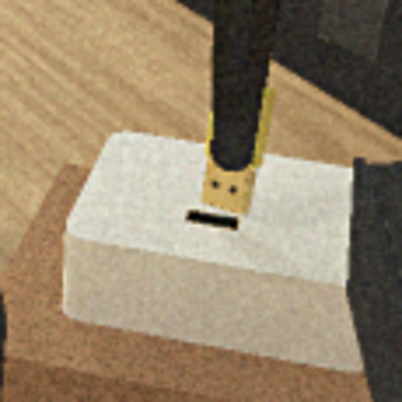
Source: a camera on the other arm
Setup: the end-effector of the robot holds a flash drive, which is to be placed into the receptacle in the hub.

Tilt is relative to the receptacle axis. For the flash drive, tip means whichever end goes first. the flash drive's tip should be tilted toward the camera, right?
no
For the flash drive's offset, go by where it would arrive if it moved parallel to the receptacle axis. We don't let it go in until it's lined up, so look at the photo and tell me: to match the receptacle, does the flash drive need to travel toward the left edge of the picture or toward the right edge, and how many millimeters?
Toward the left edge, 2.5 mm
